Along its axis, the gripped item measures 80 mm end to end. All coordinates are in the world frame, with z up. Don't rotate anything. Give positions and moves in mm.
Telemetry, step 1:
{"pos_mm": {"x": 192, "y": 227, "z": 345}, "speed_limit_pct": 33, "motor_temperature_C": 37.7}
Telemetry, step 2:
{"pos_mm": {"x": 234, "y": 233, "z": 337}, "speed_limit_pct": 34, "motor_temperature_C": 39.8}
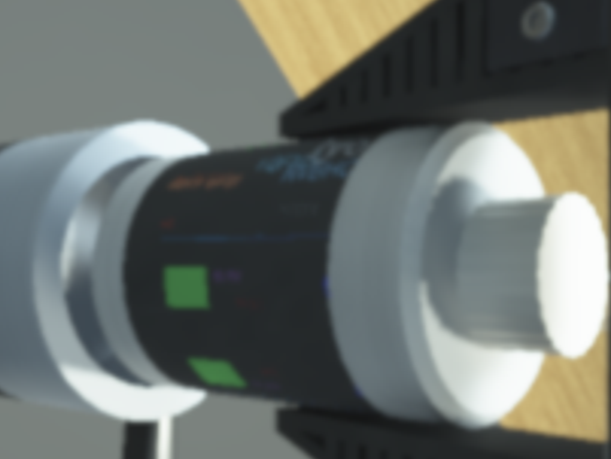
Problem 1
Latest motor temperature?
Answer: 39.8 C
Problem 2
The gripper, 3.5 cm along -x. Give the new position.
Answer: {"x": 199, "y": 233, "z": 337}
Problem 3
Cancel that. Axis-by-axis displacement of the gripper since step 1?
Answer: {"x": 42, "y": 6, "z": -8}
